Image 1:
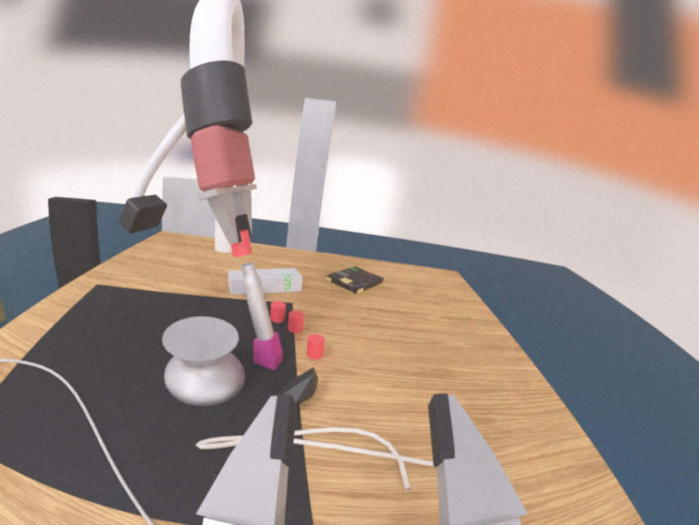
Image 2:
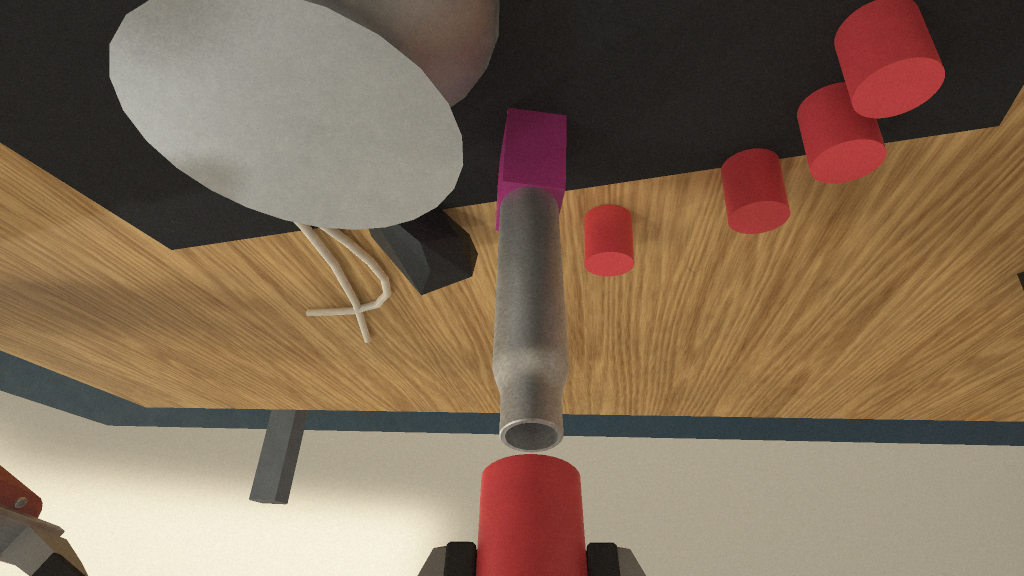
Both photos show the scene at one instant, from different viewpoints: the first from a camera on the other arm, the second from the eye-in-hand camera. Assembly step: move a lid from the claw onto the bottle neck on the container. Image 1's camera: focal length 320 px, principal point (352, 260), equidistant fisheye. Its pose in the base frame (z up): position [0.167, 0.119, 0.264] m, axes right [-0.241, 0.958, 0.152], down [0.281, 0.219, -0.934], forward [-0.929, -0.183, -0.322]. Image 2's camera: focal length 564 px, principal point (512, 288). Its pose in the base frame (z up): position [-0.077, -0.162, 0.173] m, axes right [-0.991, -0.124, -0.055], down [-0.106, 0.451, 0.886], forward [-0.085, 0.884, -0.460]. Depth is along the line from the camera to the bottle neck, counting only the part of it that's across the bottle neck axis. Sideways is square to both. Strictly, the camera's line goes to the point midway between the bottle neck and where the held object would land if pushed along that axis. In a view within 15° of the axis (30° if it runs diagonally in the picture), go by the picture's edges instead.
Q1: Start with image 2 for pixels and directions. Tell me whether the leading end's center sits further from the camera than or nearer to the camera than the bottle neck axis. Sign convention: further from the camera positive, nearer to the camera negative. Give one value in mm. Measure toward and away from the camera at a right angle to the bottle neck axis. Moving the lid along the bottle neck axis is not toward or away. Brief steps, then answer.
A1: Image 2: leading end at (530, 477), bottle neck at (531, 436)
Image 1: leading end at (242, 254), bottle neck at (247, 264)
Let g be the gap along the axis, d the offset away from image 2's camera, and s the offset to the right in image 2
s ≈ -0.2 mm
In image 2 it looks 8.0 mm out along the axis: 0.87 g + 0.5 d = 8.0
In image 1 it looks -2.7 mm across the axis (right is positive): 0.9 d + 0.44 s = -2.7
Solving: g = 10.9 mm, d = -2.9 mm
Final answer: -2.9
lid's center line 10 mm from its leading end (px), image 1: (240, 244)
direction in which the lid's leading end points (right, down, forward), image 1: [0.14, 0.96, 0.25]
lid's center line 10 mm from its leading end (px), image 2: (531, 527)
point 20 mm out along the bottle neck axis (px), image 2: (532, 528)
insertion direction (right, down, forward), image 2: [0.02, -0.71, 0.70]
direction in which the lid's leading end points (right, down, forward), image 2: [0.02, -0.71, 0.70]
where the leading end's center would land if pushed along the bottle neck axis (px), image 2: (530, 430)
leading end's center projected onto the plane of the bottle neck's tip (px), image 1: (245, 264)
